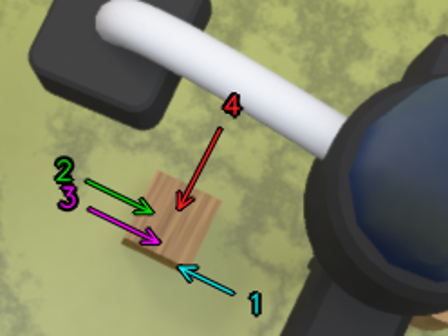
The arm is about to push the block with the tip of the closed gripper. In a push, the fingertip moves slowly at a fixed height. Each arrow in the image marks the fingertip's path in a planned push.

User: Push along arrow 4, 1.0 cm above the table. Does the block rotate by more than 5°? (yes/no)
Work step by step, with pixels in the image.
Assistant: The push goes from (220, 129) to (179, 208).
In the image, it goes mostly down.
The center of mass is at (170, 222).
The push's line passes through the center of mass.
Pushing down, through the center of mass, slides it with almost no turn.
Answer: no
